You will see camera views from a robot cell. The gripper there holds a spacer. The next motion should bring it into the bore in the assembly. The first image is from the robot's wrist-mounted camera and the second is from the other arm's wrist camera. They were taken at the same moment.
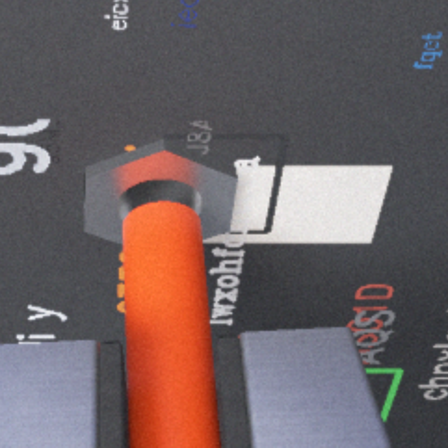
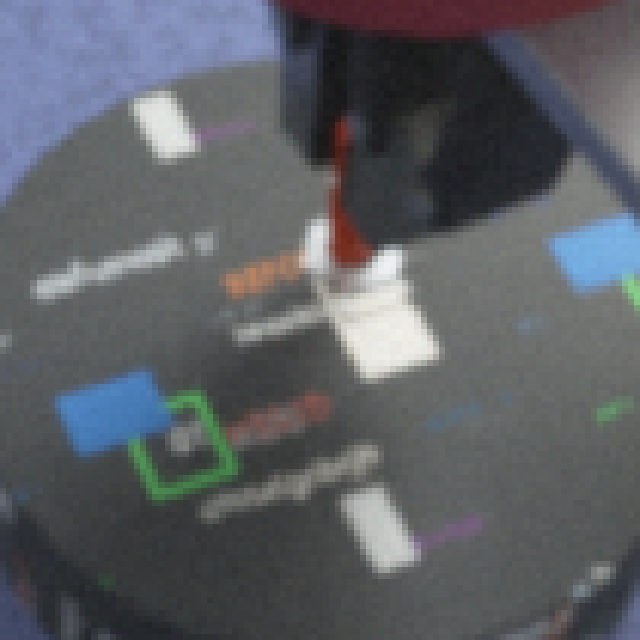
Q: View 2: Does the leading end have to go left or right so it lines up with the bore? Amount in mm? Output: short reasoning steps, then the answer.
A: Leading end at (348, 248), bore at (353, 251)
Gap along the axis ≈ 1.4 mm
Pushed straight in, it lands at (347, 254)
Its miss has a component of 5.5 px left
Scale that way ≈ 6.57 px/mm
Offset = 5.5 / 6.57 = 0.8 mm
Answer: 0.8 mm right

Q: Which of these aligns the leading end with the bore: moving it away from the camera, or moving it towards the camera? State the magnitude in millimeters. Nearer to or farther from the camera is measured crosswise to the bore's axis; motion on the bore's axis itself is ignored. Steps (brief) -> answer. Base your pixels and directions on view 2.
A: View 2: leading end at (348, 248), bore at (353, 251)
View 1: leading end at (161, 225), bore at (159, 205)
Let g be the gap along the axis, d the offset away from view 2's camera, and s the offset to the right in view 2
s ≈ -0.8 mm
In view 2 it looks 0.3 mm out along the axis: 0.63 g + 0.78 d = 0.3
In view 1 it looks 1.8 mm out along the axis: 0.81 g - 0.34 d - 0.48 s = 1.8
Solving: g = 1.4 mm, d = -0.8 mm
Answer: 0.8 mm away
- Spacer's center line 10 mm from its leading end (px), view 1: (167, 324)
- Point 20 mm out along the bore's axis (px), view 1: (171, 415)
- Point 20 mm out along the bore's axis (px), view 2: (364, 164)
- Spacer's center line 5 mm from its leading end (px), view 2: (350, 227)
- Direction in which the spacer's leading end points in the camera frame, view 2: [-0.02, 0.56, 0.83]
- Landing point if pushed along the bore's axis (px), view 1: (161, 213)

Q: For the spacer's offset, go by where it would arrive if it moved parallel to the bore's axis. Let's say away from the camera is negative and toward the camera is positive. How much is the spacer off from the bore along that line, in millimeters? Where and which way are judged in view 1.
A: -1.1 mm

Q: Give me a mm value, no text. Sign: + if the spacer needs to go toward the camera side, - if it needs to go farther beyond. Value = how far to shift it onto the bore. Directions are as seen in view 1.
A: 1.1
